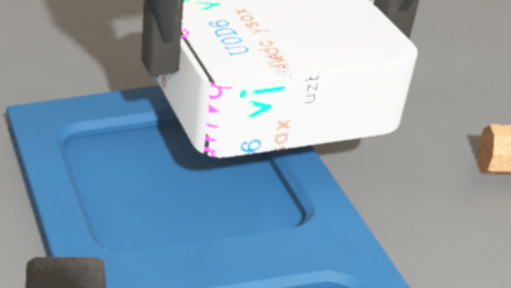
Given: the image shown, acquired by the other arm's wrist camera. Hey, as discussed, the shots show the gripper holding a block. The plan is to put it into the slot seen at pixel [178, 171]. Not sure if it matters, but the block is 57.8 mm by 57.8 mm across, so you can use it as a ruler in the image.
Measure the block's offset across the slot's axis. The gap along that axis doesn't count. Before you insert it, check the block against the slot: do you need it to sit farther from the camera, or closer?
Closer

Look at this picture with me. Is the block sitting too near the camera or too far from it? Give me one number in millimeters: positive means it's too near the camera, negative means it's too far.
-23.2 mm

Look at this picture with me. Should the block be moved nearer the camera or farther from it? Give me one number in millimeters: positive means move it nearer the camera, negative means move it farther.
+23.2 mm

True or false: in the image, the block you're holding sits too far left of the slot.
False

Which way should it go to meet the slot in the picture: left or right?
Left

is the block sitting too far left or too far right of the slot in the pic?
too far right
